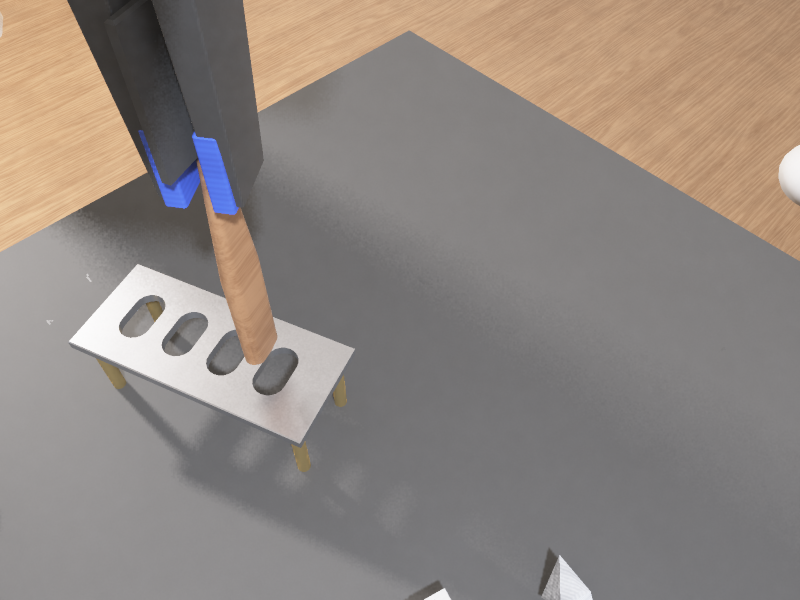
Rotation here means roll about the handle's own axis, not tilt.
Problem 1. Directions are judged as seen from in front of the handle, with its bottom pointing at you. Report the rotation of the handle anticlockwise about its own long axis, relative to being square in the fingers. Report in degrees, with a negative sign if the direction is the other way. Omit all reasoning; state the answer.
15
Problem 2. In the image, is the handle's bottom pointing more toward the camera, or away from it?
Away
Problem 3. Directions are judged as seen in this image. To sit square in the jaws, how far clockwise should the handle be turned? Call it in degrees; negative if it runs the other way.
-15
